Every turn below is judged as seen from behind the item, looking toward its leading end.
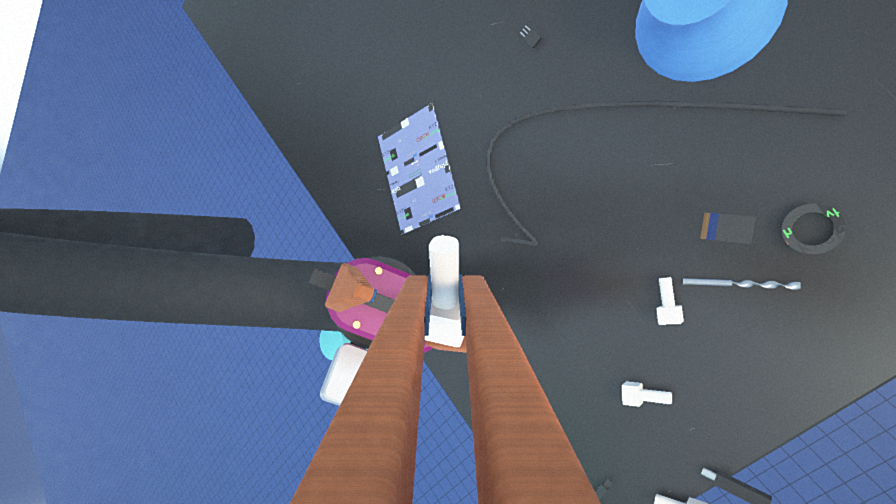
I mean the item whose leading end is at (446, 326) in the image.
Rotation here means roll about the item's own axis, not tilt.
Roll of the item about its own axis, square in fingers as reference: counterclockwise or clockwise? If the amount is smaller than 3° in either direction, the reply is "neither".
Clockwise
